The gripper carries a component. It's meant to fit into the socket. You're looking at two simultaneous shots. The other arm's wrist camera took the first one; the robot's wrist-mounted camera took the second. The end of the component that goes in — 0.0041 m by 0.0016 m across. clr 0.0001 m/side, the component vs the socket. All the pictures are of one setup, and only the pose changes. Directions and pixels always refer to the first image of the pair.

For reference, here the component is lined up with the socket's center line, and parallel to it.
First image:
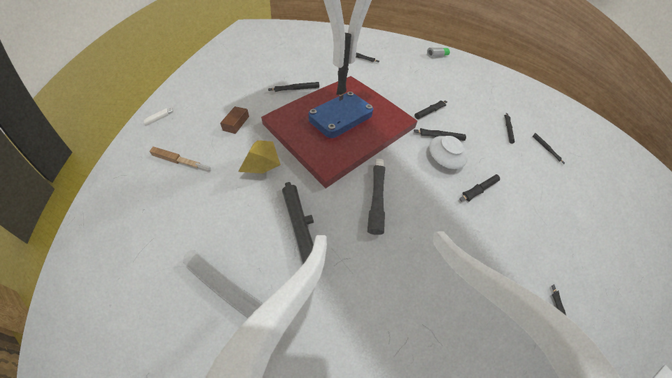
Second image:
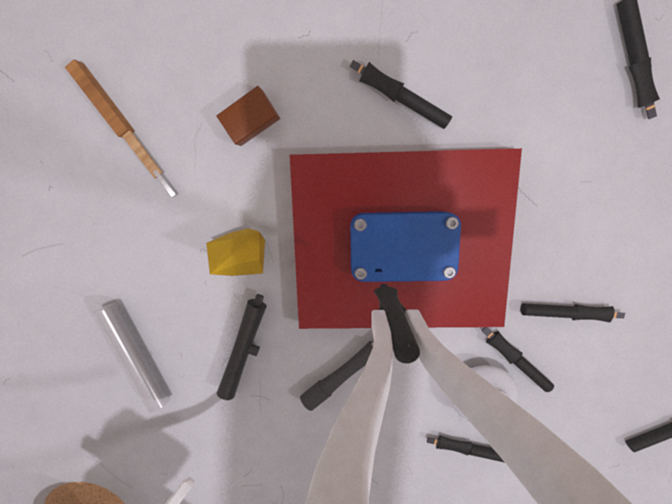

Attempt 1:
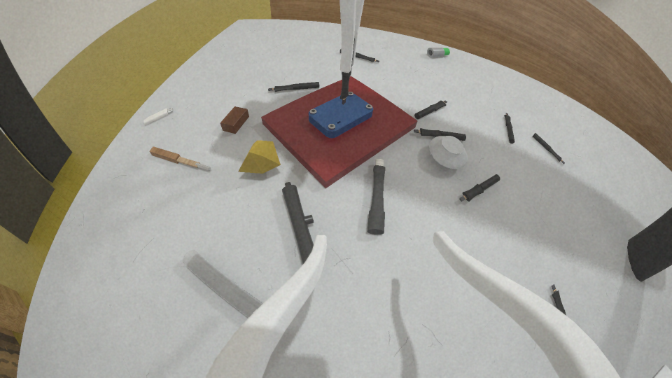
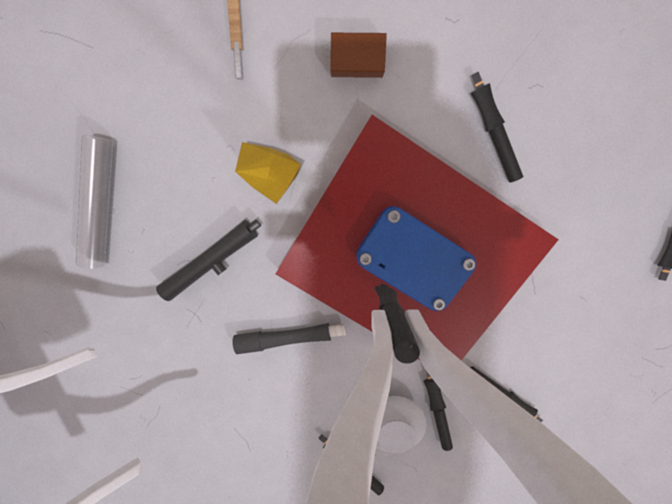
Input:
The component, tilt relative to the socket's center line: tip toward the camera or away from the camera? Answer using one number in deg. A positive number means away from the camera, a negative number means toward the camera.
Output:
0
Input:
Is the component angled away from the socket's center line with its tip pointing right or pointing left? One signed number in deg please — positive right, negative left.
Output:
0
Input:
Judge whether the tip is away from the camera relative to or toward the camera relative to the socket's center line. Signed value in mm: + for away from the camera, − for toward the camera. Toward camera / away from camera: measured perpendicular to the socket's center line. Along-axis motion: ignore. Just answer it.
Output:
-2.4
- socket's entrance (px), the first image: (338, 122)
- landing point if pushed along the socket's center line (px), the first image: (341, 124)
